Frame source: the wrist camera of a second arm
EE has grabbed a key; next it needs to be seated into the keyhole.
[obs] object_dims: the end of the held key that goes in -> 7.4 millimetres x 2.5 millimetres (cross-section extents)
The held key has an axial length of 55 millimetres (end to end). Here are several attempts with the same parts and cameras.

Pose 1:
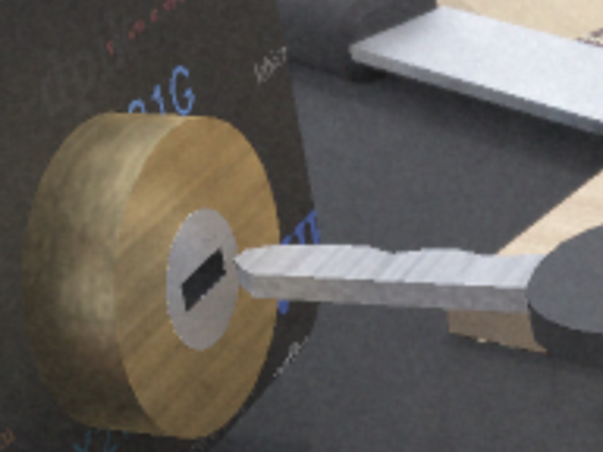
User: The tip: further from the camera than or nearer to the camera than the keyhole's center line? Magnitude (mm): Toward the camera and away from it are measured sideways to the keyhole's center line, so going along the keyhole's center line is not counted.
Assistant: 3.2 mm further

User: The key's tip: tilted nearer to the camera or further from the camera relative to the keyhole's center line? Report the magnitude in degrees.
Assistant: 1 deg further

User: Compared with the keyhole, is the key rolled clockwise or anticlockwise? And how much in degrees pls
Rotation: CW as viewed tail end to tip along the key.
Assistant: 1 deg clockwise

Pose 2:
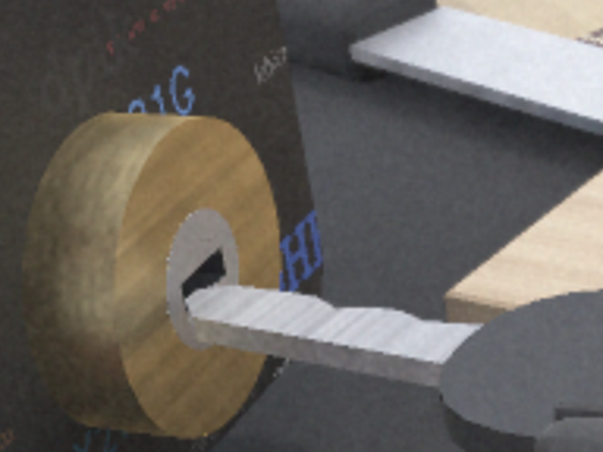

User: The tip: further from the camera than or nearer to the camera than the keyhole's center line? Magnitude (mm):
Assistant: 3.7 mm nearer

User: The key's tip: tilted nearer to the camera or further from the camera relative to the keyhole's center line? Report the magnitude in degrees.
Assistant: 10 deg further

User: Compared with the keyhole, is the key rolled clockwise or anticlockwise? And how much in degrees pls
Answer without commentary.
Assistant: 0 deg
